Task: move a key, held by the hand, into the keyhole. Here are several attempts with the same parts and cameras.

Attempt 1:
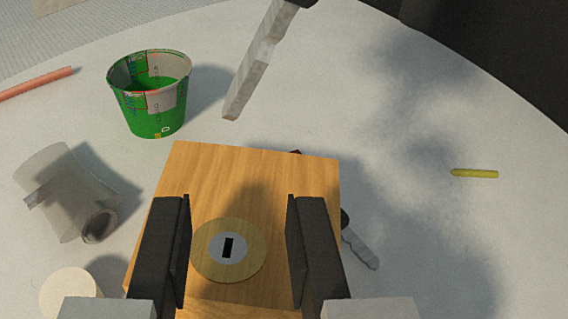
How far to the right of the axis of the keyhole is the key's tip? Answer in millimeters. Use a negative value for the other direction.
0.0
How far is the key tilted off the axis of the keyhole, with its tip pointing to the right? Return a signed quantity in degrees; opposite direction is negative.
-20
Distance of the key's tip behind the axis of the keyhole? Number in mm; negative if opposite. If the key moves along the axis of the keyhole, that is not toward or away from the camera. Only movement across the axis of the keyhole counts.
-9.4
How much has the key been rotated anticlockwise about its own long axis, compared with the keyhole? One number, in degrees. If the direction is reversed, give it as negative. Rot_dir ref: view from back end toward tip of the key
8

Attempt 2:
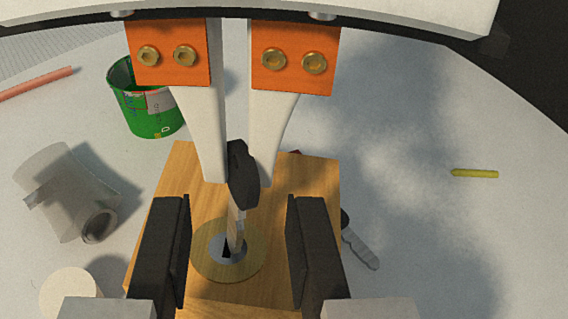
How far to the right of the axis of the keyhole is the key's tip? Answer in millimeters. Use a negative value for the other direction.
2.1
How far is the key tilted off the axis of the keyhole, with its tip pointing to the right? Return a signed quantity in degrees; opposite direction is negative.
-2
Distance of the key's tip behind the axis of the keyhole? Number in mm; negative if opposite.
-1.1
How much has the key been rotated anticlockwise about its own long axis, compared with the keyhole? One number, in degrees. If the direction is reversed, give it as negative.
29
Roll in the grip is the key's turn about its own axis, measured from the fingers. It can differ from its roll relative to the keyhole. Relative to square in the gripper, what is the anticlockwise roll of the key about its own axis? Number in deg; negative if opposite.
29

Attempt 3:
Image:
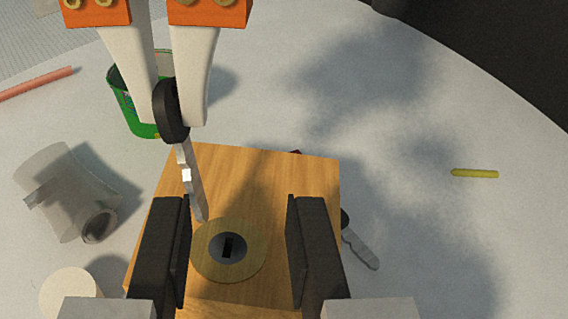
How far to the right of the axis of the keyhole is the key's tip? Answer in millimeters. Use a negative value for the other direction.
-7.9
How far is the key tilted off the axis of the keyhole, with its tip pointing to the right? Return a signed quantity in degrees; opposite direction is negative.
10
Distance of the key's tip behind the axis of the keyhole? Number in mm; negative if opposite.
1.8
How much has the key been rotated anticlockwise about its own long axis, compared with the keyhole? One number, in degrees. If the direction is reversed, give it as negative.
0
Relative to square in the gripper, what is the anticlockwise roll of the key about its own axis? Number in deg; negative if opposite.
-2

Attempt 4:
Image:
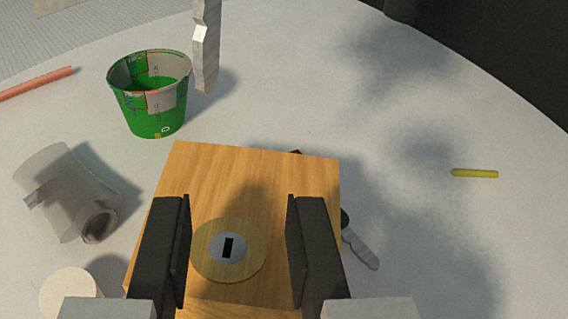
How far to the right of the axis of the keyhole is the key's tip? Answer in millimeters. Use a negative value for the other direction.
-5.4
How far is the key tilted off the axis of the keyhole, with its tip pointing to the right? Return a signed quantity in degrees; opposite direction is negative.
-2
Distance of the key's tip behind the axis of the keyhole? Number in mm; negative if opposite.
9.2
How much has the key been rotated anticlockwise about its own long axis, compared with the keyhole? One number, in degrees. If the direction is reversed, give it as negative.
-18

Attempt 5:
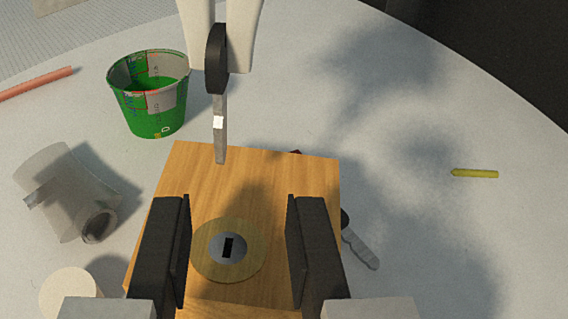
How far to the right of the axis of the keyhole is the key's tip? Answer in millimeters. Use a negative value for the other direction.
-2.0
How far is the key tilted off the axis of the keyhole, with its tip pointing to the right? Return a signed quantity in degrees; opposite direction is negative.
0
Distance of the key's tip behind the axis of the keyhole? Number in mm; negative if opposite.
17.0
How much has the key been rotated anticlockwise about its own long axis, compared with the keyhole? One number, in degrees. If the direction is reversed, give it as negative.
-1
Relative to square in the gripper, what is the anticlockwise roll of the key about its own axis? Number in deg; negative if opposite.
0

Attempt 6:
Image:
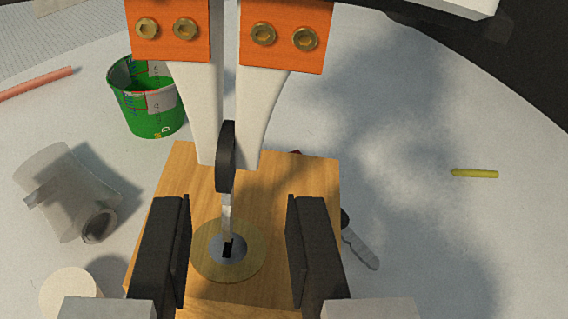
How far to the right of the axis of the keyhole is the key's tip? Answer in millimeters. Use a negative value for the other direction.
0.0
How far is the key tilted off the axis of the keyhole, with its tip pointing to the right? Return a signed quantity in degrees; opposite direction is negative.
0
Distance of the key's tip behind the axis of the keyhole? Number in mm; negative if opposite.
0.0
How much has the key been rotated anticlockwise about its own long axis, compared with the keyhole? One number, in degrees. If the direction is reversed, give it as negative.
0
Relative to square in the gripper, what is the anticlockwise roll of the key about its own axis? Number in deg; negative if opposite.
0

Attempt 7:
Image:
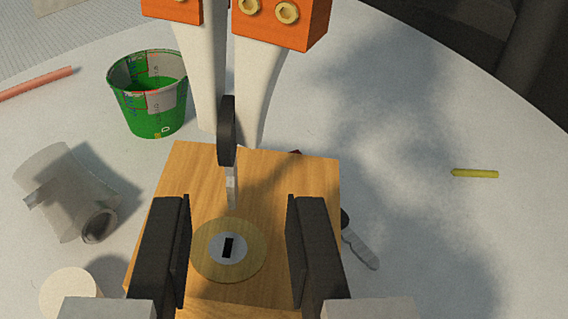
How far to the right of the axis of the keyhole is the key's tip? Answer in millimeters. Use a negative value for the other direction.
2.0
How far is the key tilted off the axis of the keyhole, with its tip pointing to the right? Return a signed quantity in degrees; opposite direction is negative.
3
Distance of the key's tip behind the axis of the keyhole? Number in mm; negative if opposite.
11.4
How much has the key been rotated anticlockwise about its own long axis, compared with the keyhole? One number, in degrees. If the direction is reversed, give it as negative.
2
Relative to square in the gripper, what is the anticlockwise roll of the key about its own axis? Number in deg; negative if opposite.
23

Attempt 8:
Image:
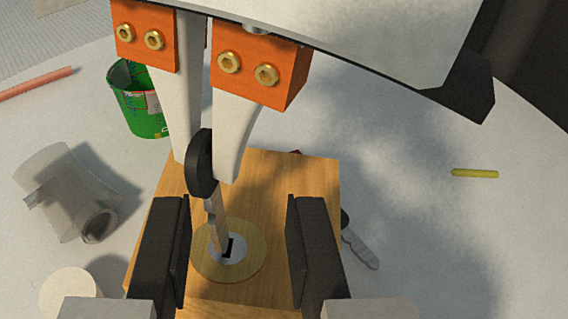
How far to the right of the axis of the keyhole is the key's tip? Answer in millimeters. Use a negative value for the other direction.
-1.8
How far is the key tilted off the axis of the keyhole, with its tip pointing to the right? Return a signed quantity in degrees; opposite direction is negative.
7
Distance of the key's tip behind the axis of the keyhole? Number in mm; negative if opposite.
-2.3
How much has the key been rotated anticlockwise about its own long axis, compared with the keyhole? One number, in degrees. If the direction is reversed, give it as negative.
-10
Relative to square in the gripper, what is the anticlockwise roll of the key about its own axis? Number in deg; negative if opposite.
9
